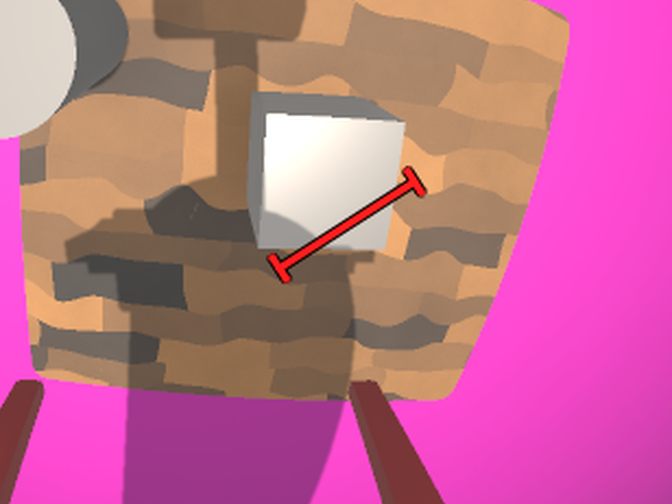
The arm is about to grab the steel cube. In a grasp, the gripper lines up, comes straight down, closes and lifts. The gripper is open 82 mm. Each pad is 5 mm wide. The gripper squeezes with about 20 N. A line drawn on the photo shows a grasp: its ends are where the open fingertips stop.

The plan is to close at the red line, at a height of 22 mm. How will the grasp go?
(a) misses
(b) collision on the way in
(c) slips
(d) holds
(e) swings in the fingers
c
